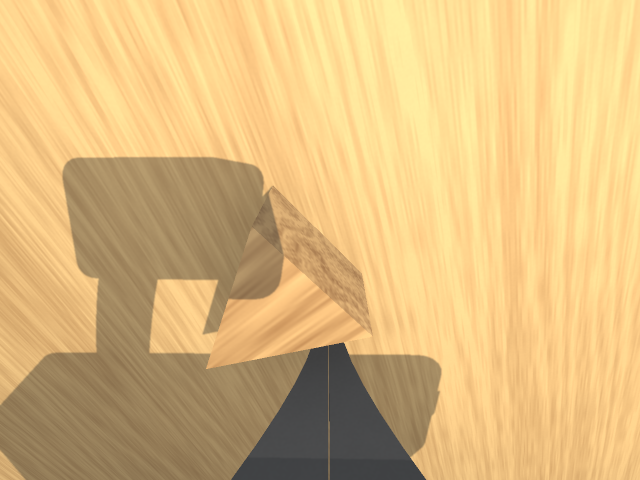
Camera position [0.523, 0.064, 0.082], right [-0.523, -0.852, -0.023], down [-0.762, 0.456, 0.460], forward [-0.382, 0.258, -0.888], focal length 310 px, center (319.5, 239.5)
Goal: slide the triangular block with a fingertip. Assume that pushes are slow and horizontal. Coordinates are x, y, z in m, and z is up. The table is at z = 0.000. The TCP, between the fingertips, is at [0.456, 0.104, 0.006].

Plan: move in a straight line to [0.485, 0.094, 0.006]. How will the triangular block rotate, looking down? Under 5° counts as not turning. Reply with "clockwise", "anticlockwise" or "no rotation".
anticlockwise
